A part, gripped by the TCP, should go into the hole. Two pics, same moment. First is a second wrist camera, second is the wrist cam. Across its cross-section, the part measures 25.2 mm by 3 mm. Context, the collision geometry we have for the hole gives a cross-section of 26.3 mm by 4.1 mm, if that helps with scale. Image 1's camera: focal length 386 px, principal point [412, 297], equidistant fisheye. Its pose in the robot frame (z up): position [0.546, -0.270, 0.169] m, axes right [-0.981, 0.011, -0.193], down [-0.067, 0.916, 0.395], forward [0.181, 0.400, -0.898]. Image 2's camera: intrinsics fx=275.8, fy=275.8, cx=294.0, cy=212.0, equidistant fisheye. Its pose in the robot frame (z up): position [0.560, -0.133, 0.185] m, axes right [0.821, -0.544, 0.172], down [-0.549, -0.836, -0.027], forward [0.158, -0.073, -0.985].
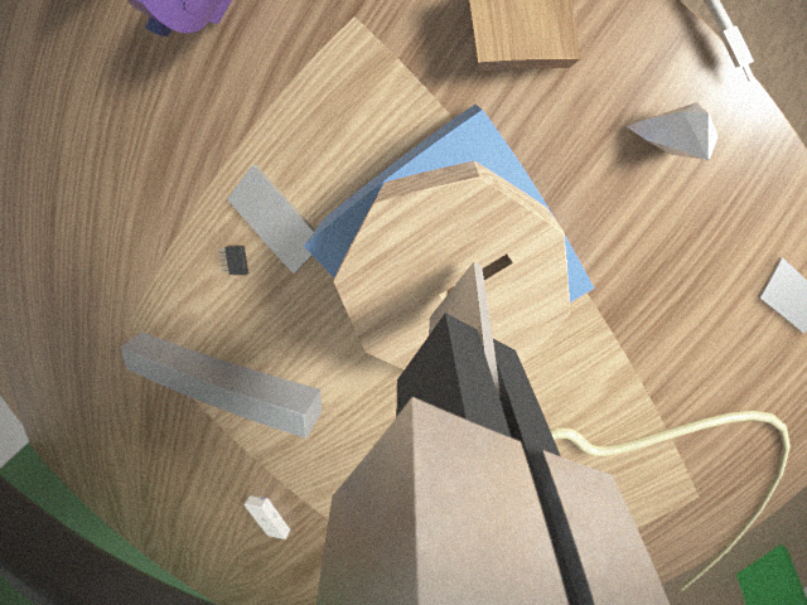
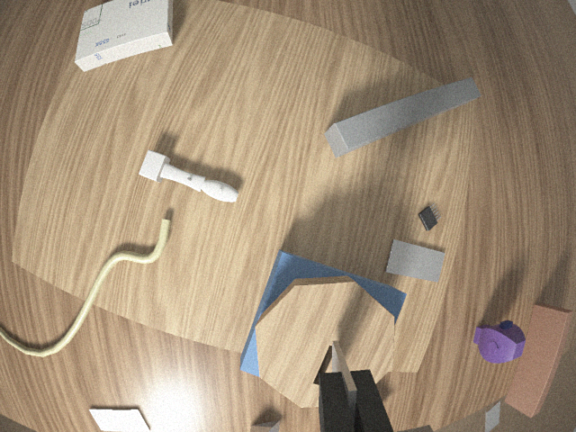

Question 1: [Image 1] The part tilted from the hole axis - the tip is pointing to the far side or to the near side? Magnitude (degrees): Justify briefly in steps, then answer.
Tip at [454, 292]
10 mm back along its center line: [455, 310]
If it were straight, that would be at [455, 309]
The difference has a component of 0.6 px to the far side
At about 2.77 px/mm, that's 0.6 / 2.77 = 0.2 mm
Its rear end leans asin(0.2 / 10) = 1° that way, so its tip points to the near side
So: 1° to the near side
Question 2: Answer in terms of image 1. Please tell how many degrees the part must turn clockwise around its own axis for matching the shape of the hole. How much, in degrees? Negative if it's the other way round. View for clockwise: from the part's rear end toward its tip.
21
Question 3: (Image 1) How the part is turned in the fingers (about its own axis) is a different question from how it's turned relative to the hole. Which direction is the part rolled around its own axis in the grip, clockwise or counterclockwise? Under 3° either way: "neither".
neither
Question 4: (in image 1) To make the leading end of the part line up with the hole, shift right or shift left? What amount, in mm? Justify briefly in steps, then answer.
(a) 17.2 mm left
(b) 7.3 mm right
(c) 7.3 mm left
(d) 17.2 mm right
Tip at [454, 292], hole at [476, 279]
Gap along the axis ≈ 5.4 mm
Pushed straight in, it lands at [454, 283]
Its miss has a component of 22.0 px left
Scale that way ≈ 3.02 px/mm
Offset = 22.0 / 3.02 = 7.3 mm
So: b
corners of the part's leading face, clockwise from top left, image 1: [473, 260], [481, 265], [437, 320], [429, 316]
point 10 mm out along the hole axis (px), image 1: [478, 295]
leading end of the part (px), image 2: [334, 361]
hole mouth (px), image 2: [324, 365]
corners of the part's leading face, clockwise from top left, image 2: [332, 340], [337, 340], [337, 380], [331, 380]
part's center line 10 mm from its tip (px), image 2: [337, 368]
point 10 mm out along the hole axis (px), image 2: [326, 373]
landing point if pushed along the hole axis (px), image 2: [333, 357]
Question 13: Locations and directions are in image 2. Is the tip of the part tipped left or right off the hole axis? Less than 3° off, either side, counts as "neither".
neither
